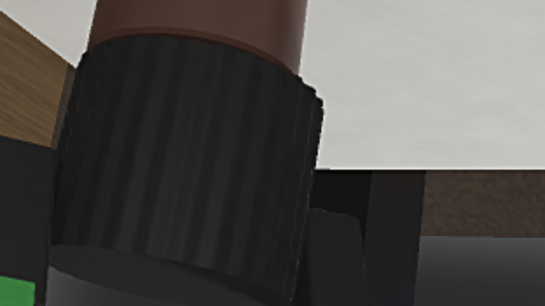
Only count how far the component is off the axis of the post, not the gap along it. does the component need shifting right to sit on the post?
no
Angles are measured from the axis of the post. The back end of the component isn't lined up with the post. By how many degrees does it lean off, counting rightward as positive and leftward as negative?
-2°
